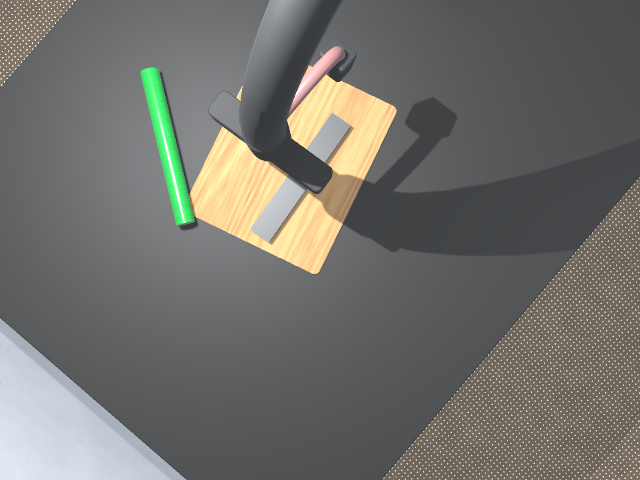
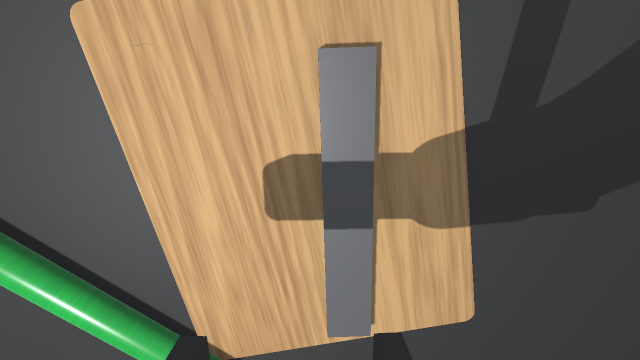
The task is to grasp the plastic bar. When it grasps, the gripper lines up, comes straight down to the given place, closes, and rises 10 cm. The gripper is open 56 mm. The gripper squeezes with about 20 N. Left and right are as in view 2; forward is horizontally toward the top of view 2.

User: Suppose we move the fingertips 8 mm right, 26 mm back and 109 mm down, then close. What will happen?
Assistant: A finger hits the plastic bar on the way in.
